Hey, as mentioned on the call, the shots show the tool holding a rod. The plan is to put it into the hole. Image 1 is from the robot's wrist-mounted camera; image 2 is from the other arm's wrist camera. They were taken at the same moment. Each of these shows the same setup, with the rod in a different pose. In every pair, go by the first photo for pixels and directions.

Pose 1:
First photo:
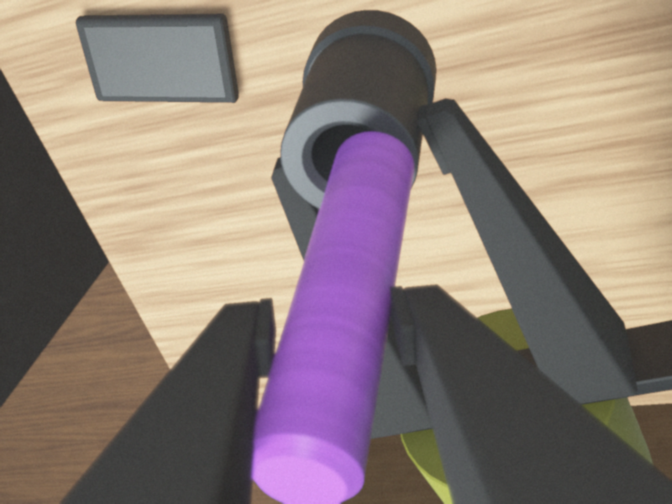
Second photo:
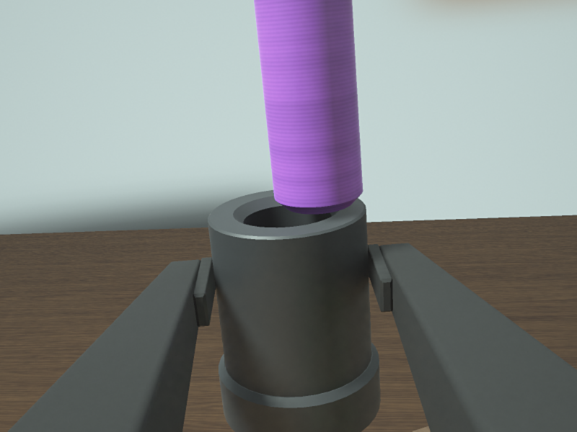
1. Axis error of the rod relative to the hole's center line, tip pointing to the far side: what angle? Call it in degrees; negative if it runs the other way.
-1
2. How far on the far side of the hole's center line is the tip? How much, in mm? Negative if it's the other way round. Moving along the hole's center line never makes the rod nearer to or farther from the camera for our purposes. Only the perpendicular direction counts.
-3.0
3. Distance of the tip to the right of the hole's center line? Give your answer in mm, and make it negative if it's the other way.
5.7
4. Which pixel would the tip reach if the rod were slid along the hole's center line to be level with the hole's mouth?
(376, 157)

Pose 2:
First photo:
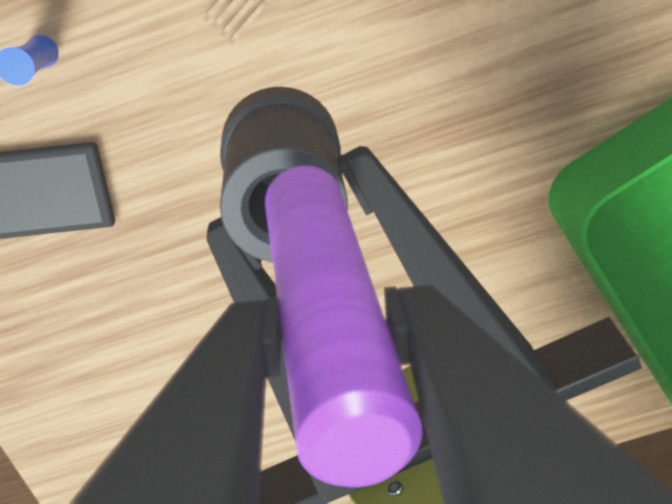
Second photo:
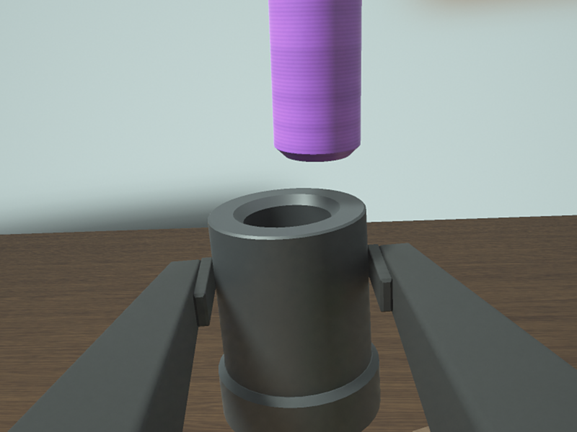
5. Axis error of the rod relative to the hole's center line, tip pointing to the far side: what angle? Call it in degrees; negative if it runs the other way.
0
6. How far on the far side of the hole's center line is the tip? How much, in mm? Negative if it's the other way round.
-7.1
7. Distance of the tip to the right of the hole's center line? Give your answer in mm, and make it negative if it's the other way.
4.4
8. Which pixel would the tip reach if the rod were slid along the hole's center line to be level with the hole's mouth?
(300, 180)

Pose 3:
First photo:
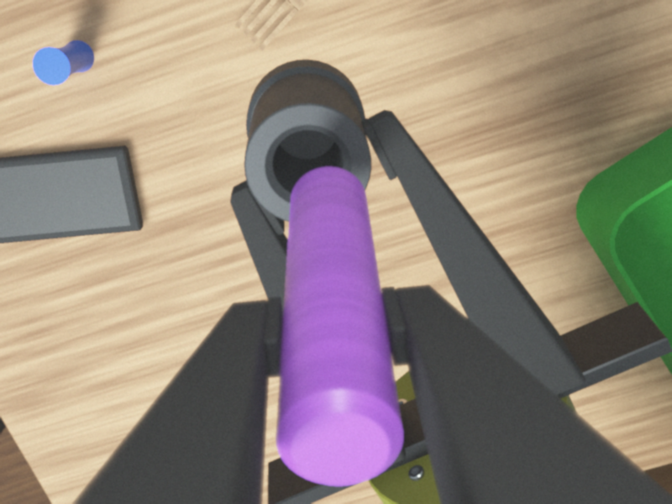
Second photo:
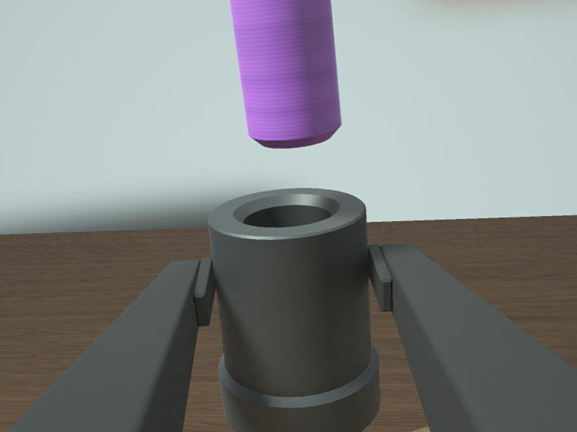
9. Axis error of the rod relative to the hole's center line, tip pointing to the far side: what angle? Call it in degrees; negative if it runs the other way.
-3
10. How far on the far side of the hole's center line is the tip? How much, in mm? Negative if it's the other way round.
2.7
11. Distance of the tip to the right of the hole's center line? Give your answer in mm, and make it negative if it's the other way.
4.1
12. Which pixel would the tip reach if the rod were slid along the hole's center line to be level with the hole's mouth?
(326, 176)

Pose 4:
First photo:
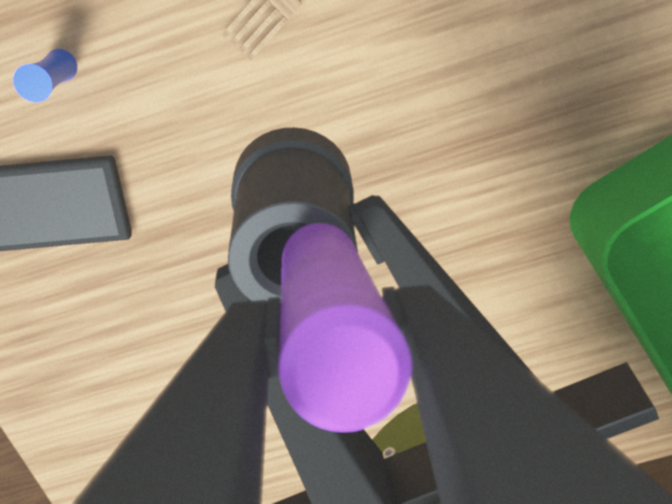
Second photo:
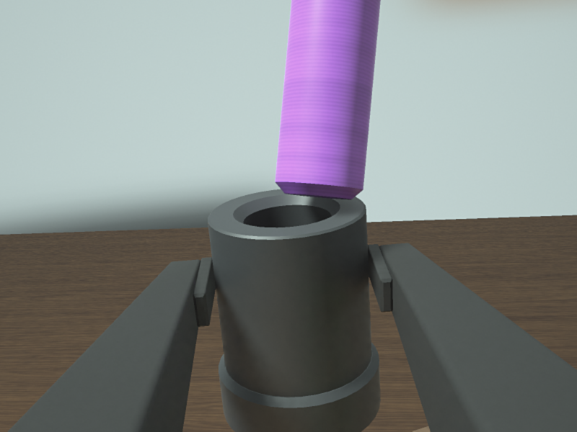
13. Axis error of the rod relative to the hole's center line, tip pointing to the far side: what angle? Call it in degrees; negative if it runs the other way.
20
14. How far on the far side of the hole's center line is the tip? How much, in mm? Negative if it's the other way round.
-1.9
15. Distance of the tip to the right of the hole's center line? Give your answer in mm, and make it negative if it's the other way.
6.0
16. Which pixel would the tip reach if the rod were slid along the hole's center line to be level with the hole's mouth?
(318, 253)

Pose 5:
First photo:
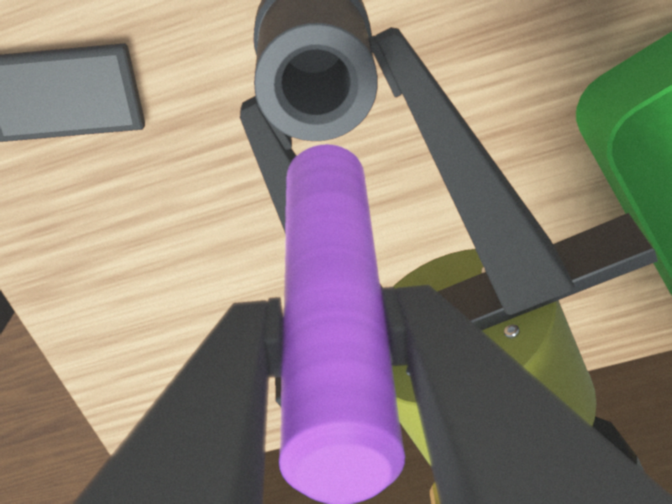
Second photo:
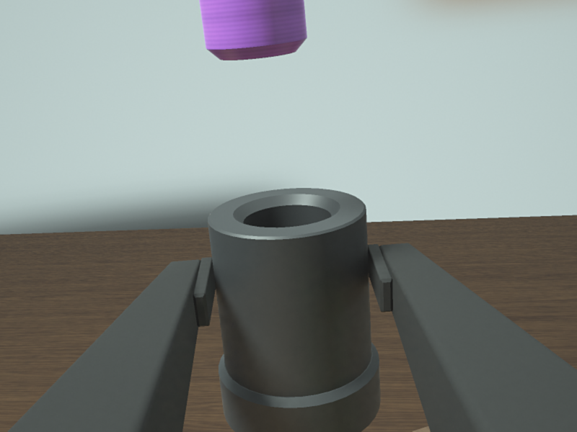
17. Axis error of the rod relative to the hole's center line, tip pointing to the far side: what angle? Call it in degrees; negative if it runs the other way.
-2
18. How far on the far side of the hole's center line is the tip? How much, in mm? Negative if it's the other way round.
8.2
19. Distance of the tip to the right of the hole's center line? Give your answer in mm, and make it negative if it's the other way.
0.5
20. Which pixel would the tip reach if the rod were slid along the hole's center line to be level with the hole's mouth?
(320, 116)
